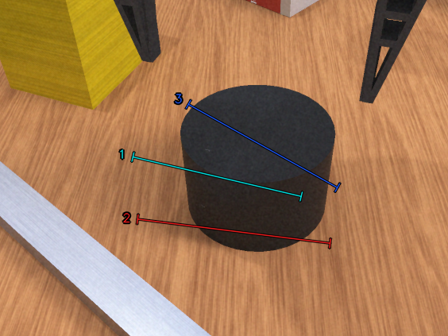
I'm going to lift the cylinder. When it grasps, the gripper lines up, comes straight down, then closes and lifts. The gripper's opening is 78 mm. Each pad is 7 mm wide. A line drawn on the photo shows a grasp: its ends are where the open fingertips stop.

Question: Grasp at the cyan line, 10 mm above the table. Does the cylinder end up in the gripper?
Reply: No.
